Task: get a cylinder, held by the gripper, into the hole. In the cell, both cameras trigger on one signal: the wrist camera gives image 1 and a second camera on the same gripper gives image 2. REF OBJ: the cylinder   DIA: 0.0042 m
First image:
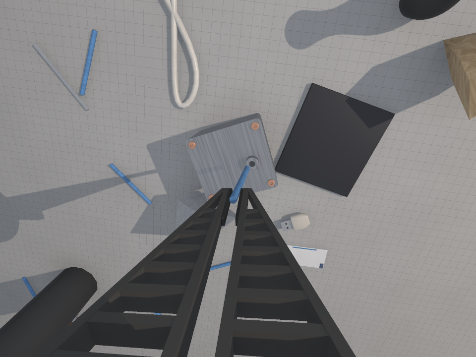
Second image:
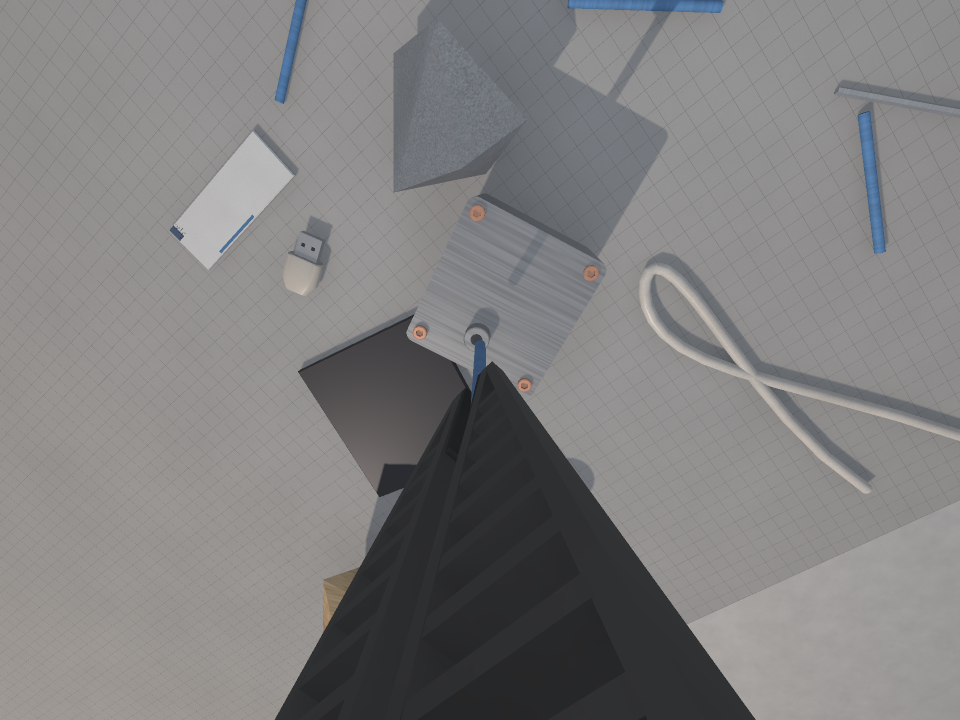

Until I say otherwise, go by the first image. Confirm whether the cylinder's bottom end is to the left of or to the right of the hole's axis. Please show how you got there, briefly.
Tip at (247, 168), hole at (252, 164)
Gap along the axis ≈ 13.0 mm
Pushed straight in, it lands at (248, 163)
Its miss has a component of 4.1 px left
Scale that way ≈ 1.21 px/mm
Offset = 4.1 / 1.21 = 3.4 mm
So: left

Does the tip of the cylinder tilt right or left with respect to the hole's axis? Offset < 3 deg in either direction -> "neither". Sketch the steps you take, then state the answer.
Tip at (247, 168)
50 mm back along its center line: (236, 192)
If it were straight, that would be at (243, 194)
The difference has a component of 6.9 px left
At about 1.73 px/mm, that's 6.9 / 1.73 = 4.0 mm
Its back end leans asin(4.0 / 50) = 5° that way, so its tip points right
So: right

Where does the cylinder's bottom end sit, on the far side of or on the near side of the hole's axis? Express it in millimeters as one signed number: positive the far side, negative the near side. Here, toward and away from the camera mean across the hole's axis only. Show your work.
The first image: tip at (247, 168), hole at (252, 164)
The second image: tip at (480, 345), hole at (476, 339)
Let g be the gap along the axis, d the offset away from the first image's camera, and s the offset to the right in the first image
s ≈ -3.4 mm
In the first image it looks 3.6 mm out along the axis: 0.29 g + 0.96 d + 0.03 s = 3.6
In the second image it looks 1.5 mm out along the axis: 0.32 g - 0.53 d + 0.78 s = 1.5
Solving: g = 12.9 mm, d = 0.0 mm
So: 0.0

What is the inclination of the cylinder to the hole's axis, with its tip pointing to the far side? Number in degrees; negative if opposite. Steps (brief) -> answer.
Tip at (247, 168)
50 mm back along its center line: (236, 192)
If it were straight, that would be at (243, 194)
The difference has a component of 1.6 px to the near side
At about 1.58 px/mm, that's 1.6 / 1.58 = 1.0 mm
Its back end leans asin(1.0 / 50) = 1° that way, so its tip points to the far side
So: 1
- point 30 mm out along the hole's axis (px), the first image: (250, 176)
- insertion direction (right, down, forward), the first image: [0.09, -0.34, 0.93]
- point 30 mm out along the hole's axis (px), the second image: (468, 365)
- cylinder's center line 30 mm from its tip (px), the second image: (479, 371)
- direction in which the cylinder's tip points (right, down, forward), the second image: [0.02, -0.31, 0.95]
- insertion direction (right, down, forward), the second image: [0.09, -0.34, 0.93]
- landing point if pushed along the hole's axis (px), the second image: (482, 335)

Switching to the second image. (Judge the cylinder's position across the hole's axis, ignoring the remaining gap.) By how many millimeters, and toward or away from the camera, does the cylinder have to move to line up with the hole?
2.7 mm away from the camera.
